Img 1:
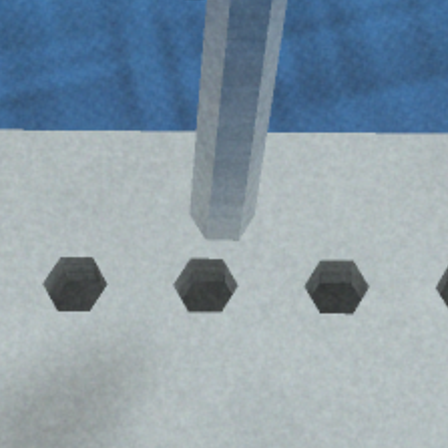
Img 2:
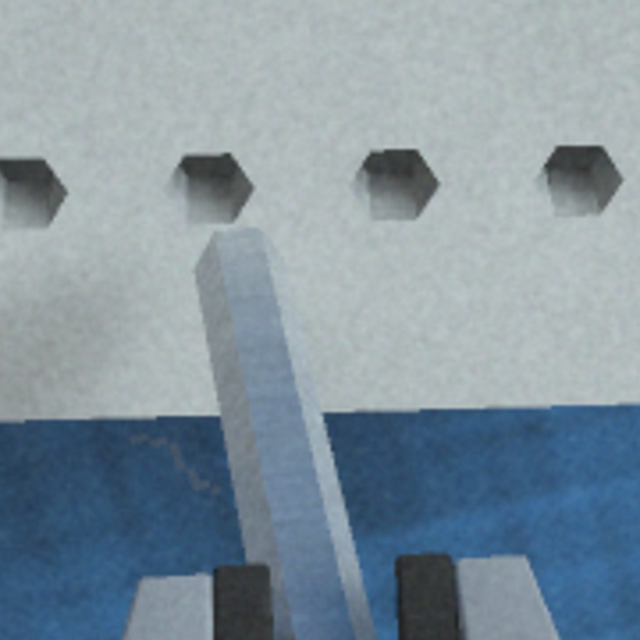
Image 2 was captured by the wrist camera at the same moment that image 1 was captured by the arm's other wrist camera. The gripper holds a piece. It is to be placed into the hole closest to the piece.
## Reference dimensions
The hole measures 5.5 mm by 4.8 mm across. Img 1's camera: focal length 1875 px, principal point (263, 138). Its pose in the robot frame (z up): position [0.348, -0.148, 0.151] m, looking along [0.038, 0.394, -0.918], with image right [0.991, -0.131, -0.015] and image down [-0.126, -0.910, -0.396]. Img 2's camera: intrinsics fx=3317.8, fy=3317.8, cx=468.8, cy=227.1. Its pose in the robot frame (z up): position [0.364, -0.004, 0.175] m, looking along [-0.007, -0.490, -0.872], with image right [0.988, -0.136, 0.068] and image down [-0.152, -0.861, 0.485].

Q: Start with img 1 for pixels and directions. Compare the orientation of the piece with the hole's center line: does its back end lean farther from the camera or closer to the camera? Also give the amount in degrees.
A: farther, 4.0 degrees

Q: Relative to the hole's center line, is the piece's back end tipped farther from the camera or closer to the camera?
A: farther

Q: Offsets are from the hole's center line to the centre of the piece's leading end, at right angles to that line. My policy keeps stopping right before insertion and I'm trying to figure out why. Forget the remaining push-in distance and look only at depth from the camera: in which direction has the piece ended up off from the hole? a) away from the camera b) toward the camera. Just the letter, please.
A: a

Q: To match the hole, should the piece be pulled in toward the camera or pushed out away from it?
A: Pulled in
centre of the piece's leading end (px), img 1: (222, 216)
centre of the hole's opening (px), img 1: (205, 285)
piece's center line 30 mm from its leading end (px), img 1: (245, 16)
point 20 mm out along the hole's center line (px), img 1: (194, 198)
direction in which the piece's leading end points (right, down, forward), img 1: [-0.07, 0.47, 0.88]
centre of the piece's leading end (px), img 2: (239, 263)
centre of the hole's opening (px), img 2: (208, 189)
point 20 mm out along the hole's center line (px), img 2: (208, 365)
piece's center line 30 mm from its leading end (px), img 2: (294, 525)
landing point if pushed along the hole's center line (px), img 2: (237, 163)
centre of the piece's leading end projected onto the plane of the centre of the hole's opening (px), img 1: (226, 266)
